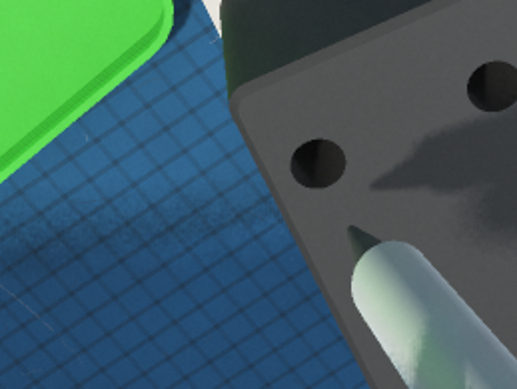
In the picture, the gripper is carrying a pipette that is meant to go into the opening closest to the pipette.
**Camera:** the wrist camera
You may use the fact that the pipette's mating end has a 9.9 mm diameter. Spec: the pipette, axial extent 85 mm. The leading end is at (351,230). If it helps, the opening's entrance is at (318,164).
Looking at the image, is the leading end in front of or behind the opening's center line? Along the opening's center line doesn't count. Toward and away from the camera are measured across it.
behind
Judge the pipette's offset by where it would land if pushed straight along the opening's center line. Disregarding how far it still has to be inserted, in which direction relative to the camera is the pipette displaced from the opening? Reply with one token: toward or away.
away
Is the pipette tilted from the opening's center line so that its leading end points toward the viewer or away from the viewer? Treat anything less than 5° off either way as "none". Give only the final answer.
away
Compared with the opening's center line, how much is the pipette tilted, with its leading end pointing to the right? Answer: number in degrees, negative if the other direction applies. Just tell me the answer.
-10
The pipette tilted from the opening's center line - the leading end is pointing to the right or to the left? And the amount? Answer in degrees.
left, 10°
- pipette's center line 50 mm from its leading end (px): (451,361)
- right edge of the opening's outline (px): (345,157)
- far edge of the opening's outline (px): (324,187)
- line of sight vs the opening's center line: 34°
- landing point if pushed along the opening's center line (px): (338,180)
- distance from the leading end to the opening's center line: 0.0057 m
